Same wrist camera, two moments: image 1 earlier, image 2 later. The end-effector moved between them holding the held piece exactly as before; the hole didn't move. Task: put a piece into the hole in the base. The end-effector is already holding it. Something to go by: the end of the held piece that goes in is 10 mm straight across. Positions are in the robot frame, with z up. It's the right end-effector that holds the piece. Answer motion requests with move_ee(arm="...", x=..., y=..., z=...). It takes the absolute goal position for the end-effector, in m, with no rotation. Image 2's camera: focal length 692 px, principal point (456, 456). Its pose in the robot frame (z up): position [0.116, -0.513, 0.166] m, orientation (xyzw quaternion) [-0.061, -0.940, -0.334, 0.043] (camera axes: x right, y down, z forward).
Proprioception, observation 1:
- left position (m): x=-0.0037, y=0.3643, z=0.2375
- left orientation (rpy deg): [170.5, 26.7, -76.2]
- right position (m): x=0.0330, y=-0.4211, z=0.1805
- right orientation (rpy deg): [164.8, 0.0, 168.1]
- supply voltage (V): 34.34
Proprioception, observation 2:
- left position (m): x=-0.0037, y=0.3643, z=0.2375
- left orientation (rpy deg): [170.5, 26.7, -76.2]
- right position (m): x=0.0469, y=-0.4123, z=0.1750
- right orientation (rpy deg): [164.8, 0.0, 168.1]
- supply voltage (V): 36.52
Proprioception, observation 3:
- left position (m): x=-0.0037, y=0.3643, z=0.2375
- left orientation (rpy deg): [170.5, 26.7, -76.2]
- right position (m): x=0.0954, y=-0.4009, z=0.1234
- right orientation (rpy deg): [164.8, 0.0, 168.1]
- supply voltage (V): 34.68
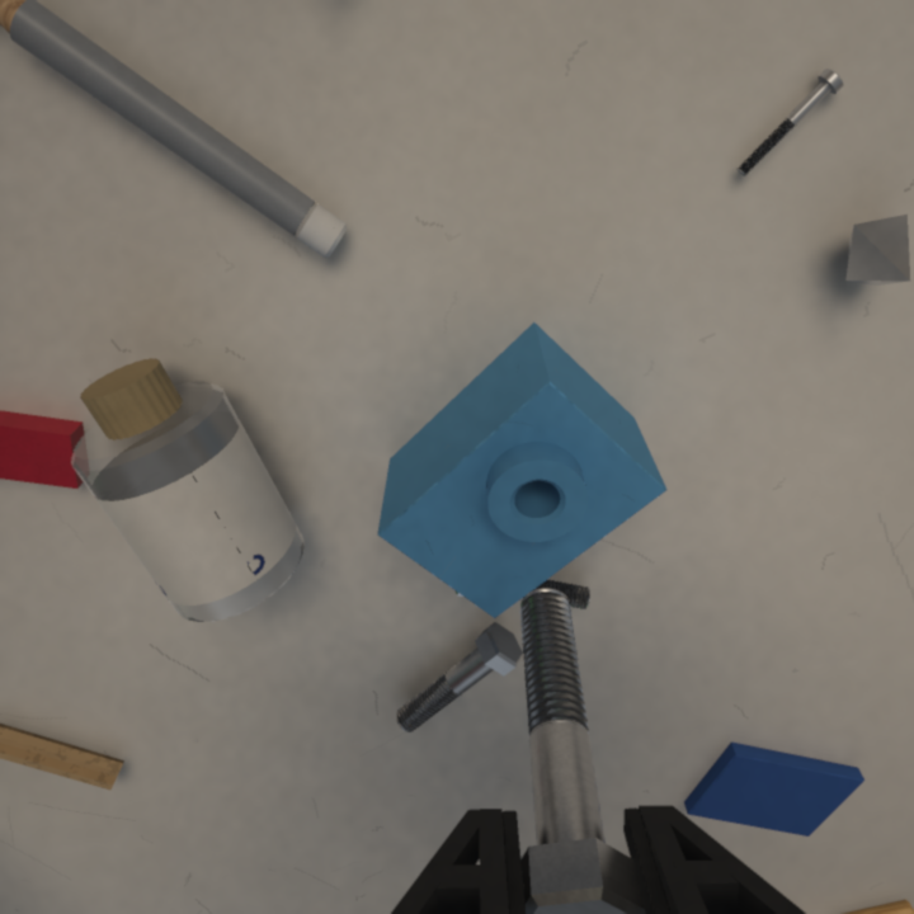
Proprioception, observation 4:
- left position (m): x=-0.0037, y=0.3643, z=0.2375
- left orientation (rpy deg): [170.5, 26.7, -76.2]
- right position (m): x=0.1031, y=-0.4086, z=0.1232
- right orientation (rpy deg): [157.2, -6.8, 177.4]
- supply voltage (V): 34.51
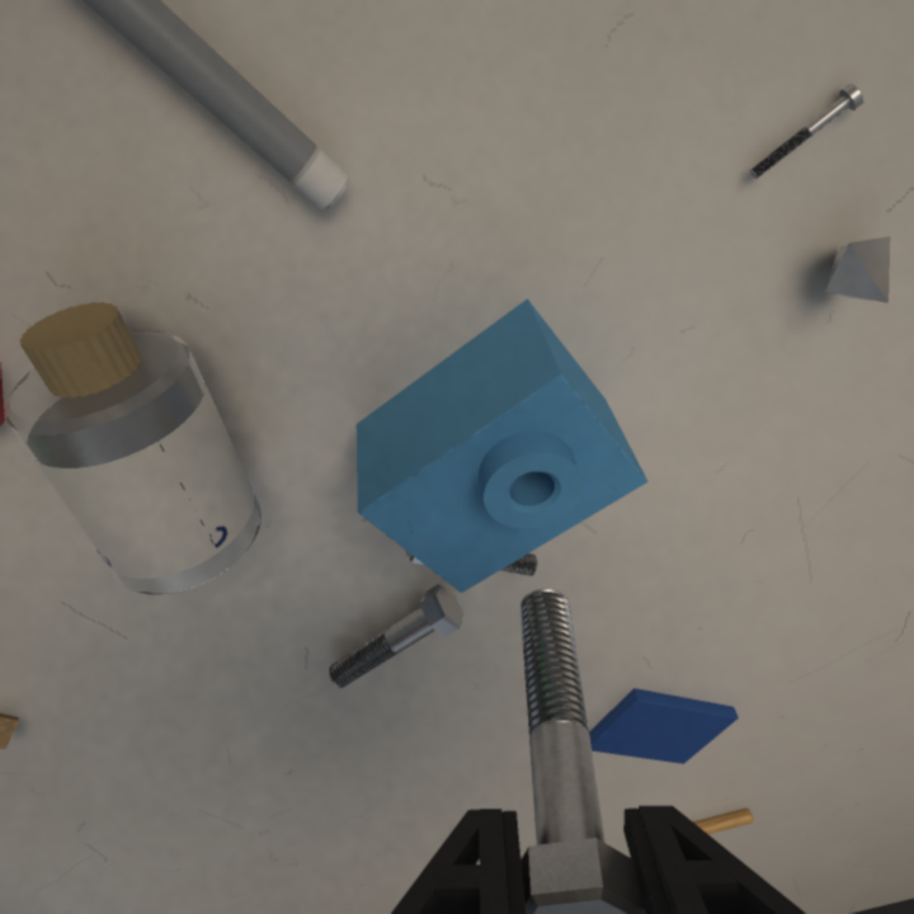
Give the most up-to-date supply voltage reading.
34.51 V
